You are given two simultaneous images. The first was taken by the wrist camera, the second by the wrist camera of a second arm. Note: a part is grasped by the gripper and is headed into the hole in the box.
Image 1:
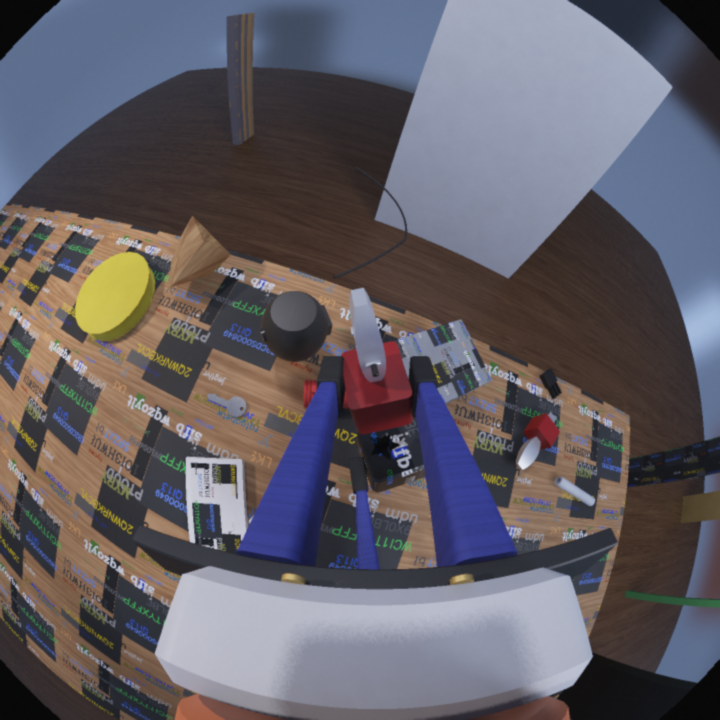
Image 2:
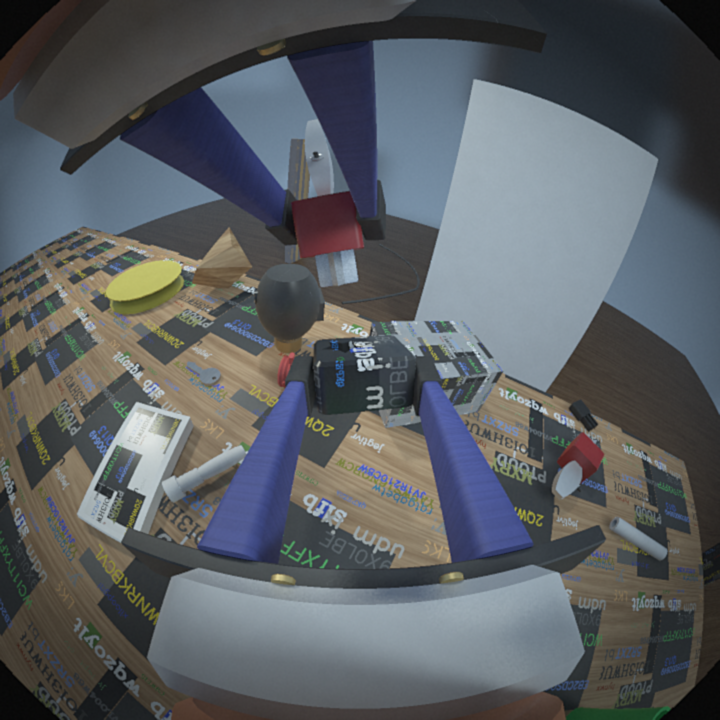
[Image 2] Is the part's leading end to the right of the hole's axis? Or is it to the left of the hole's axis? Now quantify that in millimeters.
0.5 mm left
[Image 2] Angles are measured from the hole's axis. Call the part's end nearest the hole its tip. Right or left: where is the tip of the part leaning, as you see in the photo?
right
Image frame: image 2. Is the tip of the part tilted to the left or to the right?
The tip is tilted to the right.
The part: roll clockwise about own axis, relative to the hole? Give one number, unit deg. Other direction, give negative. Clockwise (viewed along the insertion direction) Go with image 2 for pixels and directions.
+9
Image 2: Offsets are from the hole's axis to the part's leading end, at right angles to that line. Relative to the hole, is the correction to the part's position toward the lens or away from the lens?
Toward the lens
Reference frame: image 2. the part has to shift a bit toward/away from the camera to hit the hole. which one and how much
toward, 5.2 mm
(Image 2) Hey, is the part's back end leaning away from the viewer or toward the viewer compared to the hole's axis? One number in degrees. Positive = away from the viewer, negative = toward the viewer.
0
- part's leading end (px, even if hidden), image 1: (382,415)
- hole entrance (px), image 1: (384,445)
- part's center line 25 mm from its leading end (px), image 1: (377,391)
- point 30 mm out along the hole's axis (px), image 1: (386,422)
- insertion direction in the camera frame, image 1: [0.03, 0.66, 0.75]
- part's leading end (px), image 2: (339,283)
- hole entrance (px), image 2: (343,345)
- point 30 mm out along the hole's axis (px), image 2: (340,283)
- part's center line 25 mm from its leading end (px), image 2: (331,232)
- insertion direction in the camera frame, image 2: [0.02, 0.94, 0.34]
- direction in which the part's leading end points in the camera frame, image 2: [0.15, 0.93, 0.35]
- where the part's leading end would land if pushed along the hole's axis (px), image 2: (342,342)
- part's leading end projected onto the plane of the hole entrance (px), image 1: (381,438)
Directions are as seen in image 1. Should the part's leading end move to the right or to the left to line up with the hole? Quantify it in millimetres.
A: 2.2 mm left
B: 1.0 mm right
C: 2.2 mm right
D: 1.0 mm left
C
